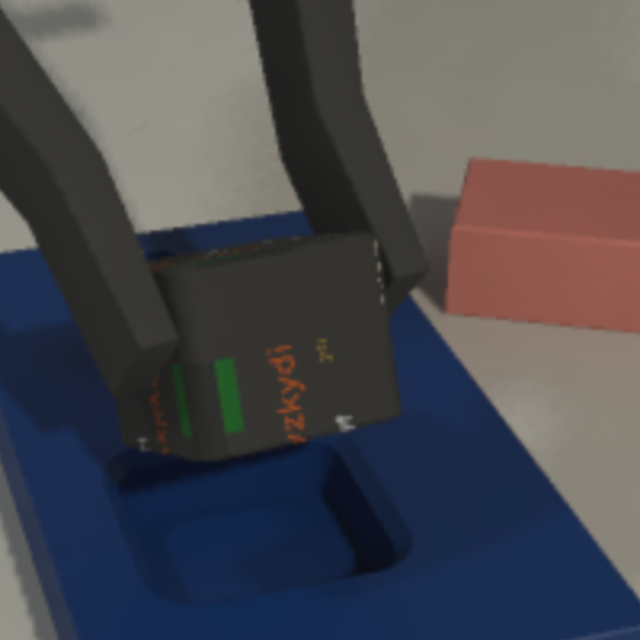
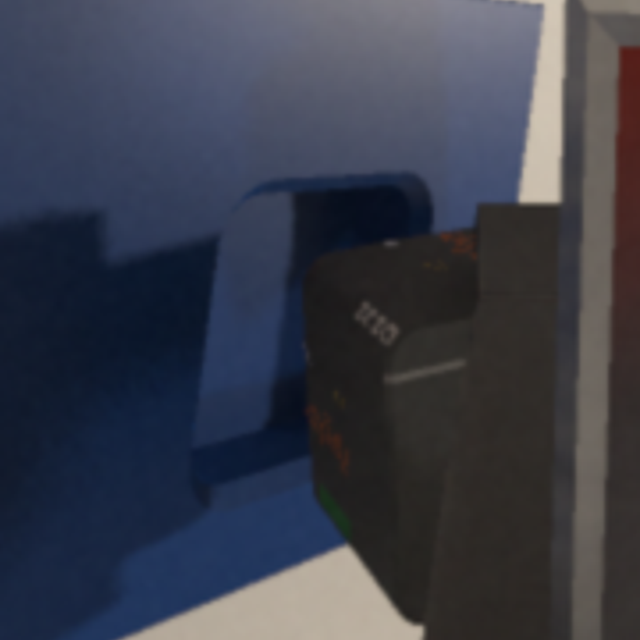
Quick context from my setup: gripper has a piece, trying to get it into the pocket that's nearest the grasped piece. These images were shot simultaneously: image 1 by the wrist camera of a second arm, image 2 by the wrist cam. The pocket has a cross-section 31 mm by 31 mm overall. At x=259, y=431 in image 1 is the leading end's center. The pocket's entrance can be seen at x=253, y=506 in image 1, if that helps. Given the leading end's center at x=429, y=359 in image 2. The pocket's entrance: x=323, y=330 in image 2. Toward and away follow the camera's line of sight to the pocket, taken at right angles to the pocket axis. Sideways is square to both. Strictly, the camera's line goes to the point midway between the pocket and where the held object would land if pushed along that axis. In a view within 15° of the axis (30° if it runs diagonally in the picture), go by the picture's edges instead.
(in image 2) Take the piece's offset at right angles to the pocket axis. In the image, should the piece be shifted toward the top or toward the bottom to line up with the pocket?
Toward the bottom

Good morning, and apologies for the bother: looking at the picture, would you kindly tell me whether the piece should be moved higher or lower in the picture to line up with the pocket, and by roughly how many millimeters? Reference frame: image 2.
Lower, by 1.0 mm

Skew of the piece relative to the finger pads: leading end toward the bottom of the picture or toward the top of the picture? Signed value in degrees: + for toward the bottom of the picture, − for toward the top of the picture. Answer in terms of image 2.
4

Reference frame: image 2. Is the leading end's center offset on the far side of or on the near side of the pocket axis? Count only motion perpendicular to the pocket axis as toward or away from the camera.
Far side

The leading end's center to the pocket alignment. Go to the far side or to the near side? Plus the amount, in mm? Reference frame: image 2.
Near side, 2.3 mm

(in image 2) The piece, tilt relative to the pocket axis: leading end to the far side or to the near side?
Far side

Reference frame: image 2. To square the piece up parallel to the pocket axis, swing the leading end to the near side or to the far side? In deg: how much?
Near side, 24°

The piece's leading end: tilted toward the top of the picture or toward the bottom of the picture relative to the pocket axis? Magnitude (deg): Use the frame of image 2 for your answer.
Up, 10°

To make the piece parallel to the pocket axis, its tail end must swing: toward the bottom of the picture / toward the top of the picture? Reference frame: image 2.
Up

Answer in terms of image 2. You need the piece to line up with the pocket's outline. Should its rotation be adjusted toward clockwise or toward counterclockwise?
It should be adjusted toward clockwise.

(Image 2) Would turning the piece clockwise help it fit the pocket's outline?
Yes.
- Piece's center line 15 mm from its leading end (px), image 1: x=241, y=311
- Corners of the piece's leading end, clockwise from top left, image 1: x=120, y=445, x=303, y=404, x=407, y=416, x=208, y=463
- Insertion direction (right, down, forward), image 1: [0.01, 0.83, 0.55]
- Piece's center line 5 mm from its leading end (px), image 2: x=450, y=377
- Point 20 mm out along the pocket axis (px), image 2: x=466, y=384
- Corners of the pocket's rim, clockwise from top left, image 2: x=238, y=200, x=428, y=186, x=394, y=438, x=198, y=503
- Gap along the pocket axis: 13.2 mm
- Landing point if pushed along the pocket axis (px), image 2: x=339, y=326
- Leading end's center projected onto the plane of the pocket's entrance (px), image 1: x=259, y=517

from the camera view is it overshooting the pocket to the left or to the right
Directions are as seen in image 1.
to the right
